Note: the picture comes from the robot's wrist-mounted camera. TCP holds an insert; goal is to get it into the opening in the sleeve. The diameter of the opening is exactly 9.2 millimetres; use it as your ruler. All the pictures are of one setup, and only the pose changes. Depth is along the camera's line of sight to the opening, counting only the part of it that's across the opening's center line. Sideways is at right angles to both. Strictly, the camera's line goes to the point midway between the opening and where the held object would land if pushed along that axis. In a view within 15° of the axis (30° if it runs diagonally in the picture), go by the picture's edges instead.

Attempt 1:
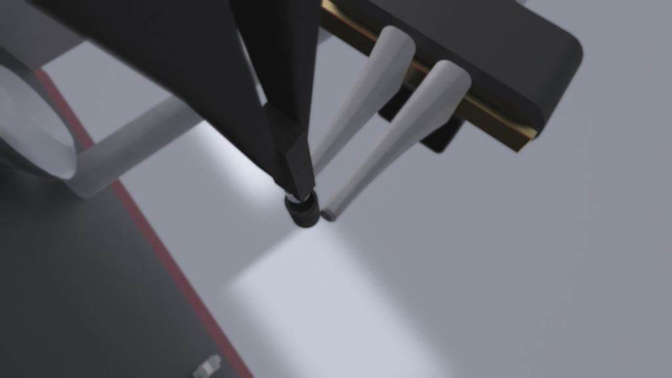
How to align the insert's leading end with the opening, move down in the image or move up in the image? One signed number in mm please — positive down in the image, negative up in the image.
0.0
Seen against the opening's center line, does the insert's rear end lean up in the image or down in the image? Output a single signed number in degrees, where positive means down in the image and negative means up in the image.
0
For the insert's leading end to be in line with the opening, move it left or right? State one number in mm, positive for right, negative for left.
0.0
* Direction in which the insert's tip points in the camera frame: [0.00, 0.26, 0.97]

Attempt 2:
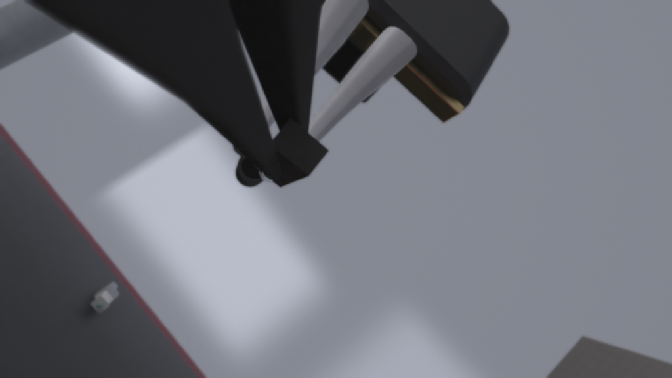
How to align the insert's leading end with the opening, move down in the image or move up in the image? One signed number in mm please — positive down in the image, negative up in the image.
-2.6
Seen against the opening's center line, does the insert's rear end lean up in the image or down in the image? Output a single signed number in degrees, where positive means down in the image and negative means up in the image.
0
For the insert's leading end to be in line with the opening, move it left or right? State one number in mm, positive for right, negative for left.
-4.3
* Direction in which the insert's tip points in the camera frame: [-0.27, 0.05, 0.96]

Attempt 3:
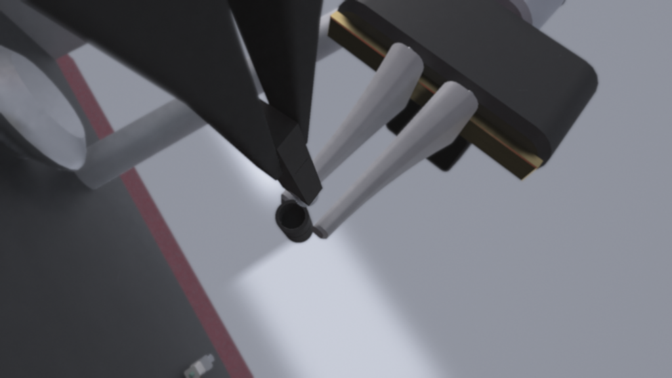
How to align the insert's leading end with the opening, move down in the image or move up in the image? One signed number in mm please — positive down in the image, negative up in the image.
4.3
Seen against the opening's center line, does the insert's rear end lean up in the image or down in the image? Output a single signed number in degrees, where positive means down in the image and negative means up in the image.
-2
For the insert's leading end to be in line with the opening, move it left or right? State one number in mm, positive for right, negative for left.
-6.0
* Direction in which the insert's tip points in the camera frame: [0.09, 0.31, 0.95]

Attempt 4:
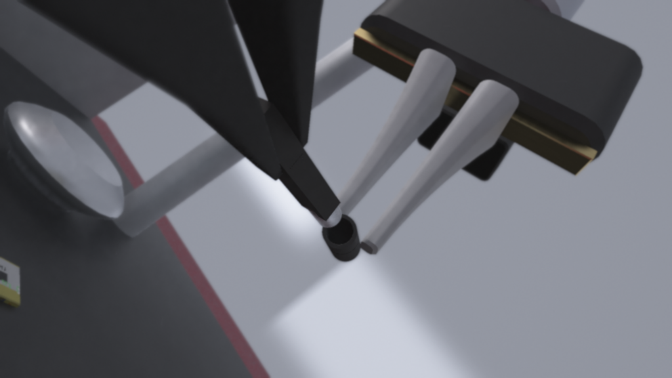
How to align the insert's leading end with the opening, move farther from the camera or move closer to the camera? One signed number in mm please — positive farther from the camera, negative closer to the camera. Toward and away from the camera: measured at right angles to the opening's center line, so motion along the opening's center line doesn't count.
-2.7
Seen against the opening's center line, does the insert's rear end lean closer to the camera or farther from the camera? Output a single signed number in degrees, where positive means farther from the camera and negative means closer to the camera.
16
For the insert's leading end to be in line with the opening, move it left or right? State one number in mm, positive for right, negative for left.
1.1
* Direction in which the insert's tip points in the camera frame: [0.33, 0.50, 0.80]

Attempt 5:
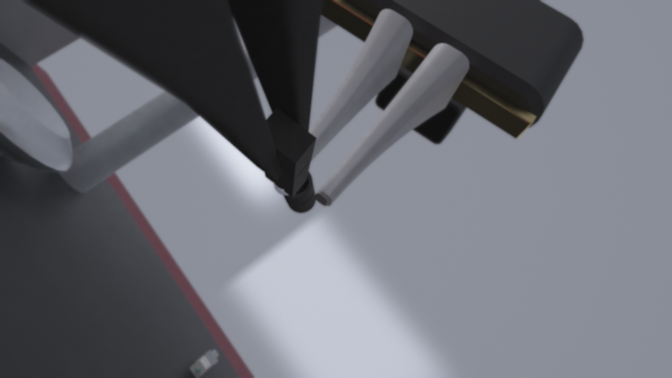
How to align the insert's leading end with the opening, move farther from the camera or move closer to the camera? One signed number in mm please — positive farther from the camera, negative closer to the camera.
2.0
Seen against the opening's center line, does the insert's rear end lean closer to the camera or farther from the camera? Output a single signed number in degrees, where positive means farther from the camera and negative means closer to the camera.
-7
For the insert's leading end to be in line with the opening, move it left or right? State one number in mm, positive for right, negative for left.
3.2
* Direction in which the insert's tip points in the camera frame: [-0.12, 0.18, 0.98]
